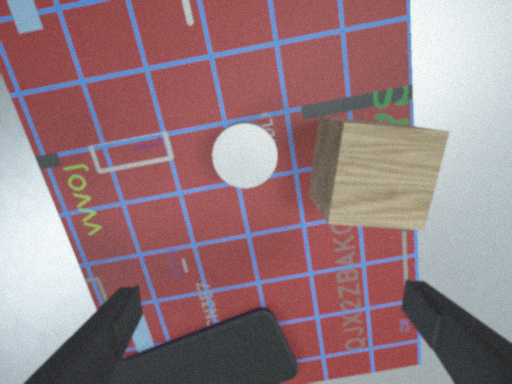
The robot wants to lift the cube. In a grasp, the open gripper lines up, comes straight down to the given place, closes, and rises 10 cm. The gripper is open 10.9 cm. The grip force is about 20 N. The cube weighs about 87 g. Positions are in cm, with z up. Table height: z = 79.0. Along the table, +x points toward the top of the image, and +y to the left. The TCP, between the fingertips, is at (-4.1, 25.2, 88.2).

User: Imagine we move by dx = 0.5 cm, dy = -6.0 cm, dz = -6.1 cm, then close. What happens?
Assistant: A finger catches its edge, and pushes it aside.

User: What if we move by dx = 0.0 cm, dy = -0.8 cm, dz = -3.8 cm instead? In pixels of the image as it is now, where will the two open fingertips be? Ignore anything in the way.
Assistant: (179, 254) and (381, 250)

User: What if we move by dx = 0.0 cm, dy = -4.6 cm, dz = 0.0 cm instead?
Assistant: (254, 297) and (510, 292)

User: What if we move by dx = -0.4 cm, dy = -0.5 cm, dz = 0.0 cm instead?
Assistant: (155, 306) and (414, 300)

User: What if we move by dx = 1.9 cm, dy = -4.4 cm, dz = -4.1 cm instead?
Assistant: (247, 218) and (451, 215)
